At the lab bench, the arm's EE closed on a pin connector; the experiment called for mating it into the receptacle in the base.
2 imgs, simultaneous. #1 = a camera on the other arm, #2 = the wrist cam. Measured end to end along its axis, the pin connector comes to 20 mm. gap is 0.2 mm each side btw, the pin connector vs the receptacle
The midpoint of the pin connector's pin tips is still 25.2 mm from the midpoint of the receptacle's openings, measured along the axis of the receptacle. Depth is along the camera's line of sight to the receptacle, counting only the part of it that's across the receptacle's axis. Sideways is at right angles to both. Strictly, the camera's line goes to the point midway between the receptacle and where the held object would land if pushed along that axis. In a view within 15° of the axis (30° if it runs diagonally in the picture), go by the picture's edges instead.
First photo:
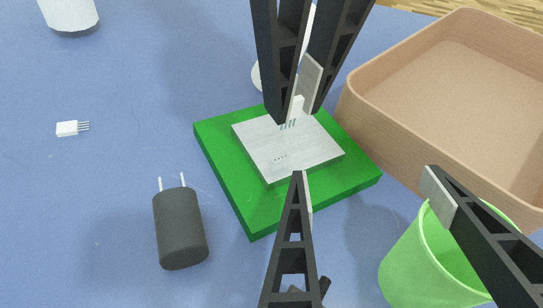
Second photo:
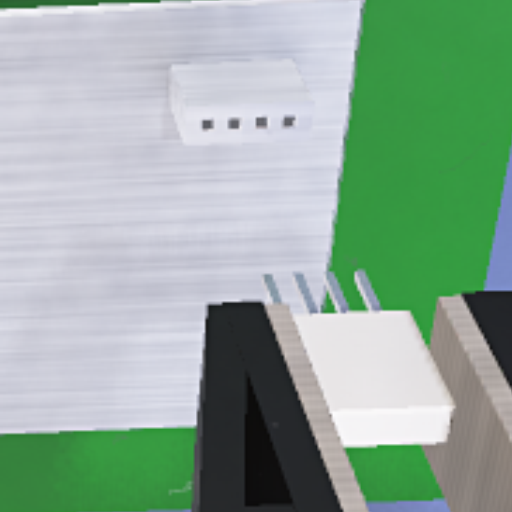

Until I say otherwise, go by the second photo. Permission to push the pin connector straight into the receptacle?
Yes. It's lined up and straight, so push it straight in.
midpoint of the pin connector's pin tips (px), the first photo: (287, 127)
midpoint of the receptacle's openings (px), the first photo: (280, 157)
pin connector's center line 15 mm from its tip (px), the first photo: (291, 106)
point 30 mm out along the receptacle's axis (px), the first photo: (288, 121)
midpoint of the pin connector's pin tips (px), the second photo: (312, 276)
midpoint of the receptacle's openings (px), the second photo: (248, 123)
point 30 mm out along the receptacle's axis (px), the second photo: (326, 310)
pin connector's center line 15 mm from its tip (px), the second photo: (359, 388)
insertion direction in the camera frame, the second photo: [0.00, -0.55, 0.84]
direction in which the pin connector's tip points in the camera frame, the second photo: [0.00, -0.55, 0.84]
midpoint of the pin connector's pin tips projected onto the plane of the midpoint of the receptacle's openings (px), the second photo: (248, 123)
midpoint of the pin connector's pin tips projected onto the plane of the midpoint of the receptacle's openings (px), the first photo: (280, 157)
